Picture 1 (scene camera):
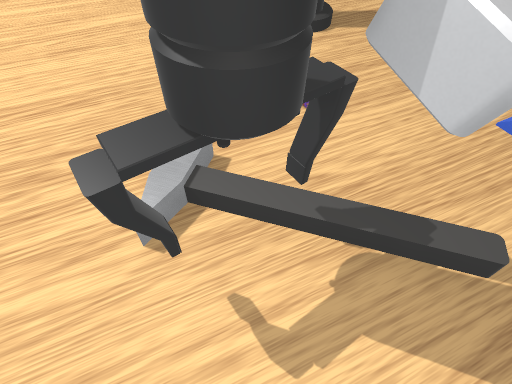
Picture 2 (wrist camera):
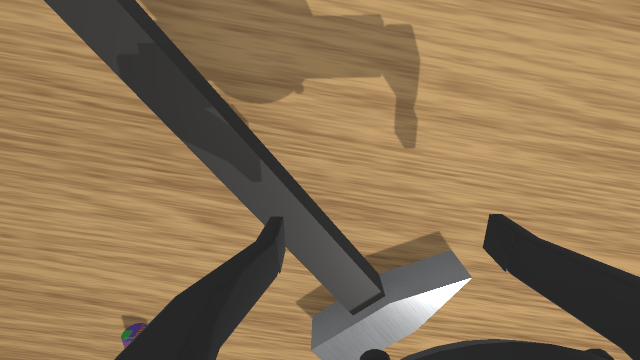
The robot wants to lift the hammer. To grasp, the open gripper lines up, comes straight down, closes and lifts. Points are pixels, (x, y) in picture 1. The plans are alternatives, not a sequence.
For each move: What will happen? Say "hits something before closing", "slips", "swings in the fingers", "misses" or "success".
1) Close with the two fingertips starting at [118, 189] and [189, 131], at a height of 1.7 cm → slips
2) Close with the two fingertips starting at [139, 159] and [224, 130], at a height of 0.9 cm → slips
